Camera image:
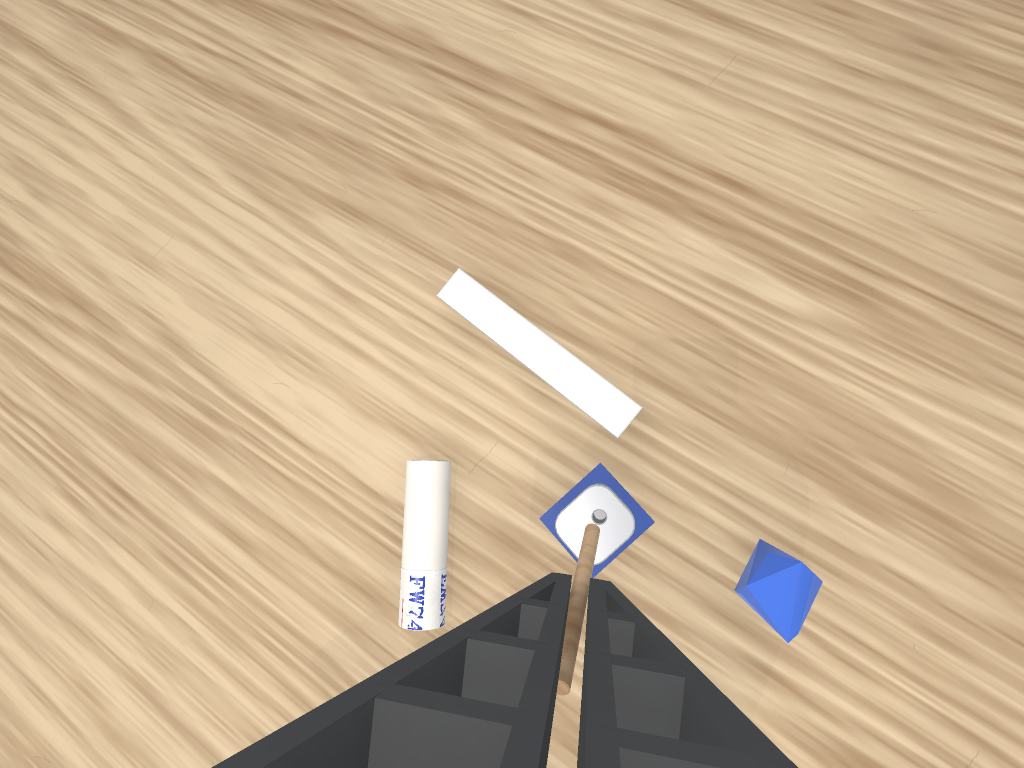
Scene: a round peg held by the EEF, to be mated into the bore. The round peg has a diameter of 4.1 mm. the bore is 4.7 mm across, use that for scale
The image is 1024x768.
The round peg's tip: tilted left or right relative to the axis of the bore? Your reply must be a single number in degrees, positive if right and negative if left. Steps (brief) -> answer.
Tip at [592, 528]
30 mm back along its center line: [575, 612]
If it were straight, that would be at [588, 542]
The difference has a component of 15.3 px left
At about 4.46 px/mm, that's 15.3 / 4.46 = 3.4 mm
Its rear end leans asin(3.4 / 30) = 7° that way, so its tip points right
So: 7
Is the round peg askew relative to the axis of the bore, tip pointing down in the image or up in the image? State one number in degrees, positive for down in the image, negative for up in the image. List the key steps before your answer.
Tip at [592, 528]
30 mm back along its center line: [575, 612]
If it were straight, that would be at [588, 542]
The difference has a component of 73.8 px down in the image
At about 4.62 px/mm, that's 73.8 / 4.62 = 16.0 mm
Its rear end leans asin(16.0 / 30) = 32° that way, so its tip points up in the image
So: -32
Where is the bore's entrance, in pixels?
[599, 516]
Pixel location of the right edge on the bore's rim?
[606, 517]
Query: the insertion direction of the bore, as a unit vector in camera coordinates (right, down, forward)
[0.18, 0.15, 0.97]
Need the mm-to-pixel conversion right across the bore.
2.9
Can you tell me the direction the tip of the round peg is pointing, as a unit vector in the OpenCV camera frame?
[0.26, -0.40, 0.88]
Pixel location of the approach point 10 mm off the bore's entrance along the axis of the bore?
[598, 519]
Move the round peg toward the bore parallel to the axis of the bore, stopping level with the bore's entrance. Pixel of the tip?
[596, 516]
